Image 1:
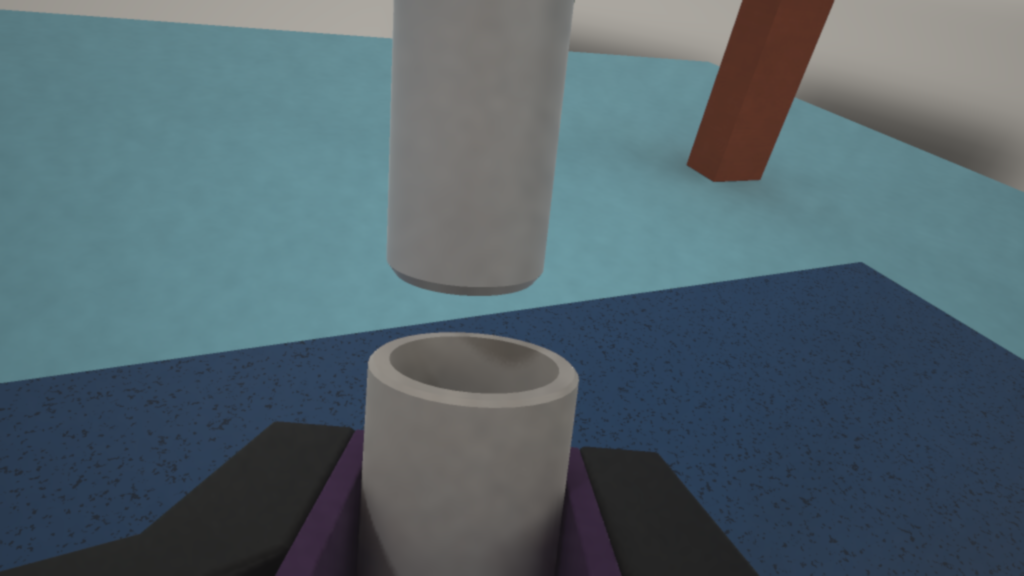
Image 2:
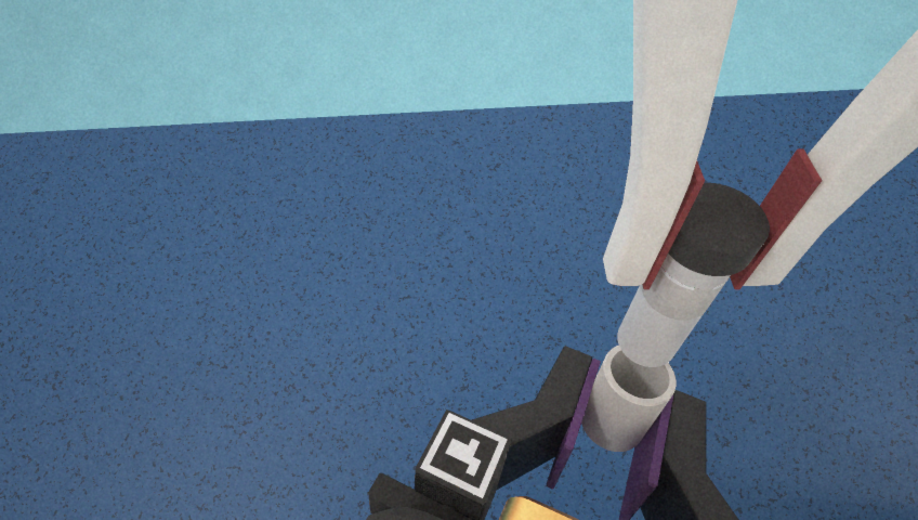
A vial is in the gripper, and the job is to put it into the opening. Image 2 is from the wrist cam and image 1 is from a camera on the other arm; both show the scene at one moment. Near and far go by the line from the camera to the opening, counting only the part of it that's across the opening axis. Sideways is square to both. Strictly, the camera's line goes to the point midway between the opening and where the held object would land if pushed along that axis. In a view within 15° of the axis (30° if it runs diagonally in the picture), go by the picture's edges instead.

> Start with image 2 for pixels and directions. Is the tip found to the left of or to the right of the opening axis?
left

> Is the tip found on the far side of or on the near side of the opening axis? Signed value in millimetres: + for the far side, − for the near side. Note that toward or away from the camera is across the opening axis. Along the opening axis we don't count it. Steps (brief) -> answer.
Image 2: tip at (645, 343), opening at (640, 372)
Image 1: tip at (465, 271), opening at (475, 361)
Let g be the gap along the axis, d the offset away from image 2's camera, and s the offset to the right in image 2
s ≈ -2.3 mm
In image 2 it looks 6.9 mm out along the axis: 0.61 g + 0.79 d + 0.01 s = 6.9
In image 1 it looks 7.8 mm out along the axis: 0.95 g + 0.32 d - 0.06 s = 7.8
Solving: g = 6.9 mm, d = 3.4 mm
Answer: +3.4

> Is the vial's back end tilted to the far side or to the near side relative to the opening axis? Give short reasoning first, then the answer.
Tip at (645, 343)
30 mm back along its center line: (687, 271)
If it were straight, that would be at (691, 258)
The difference has a component of 12.2 px to the near side
At about 3.28 px/mm, that's 12.2 / 3.28 = 3.7 mm
Its back end leans asin(3.7 / 30) = 7° that way, so its tip points to the far side
Answer: near side
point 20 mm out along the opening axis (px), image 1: (496, 121)
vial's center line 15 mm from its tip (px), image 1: (477, 96)
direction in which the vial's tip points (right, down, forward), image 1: [-0.09, 0.94, 0.32]
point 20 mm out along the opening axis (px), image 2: (667, 324)
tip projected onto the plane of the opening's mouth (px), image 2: (636, 358)
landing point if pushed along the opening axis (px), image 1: (458, 346)

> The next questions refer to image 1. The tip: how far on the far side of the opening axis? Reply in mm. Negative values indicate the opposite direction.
+3.7

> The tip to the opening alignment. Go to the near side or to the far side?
near side
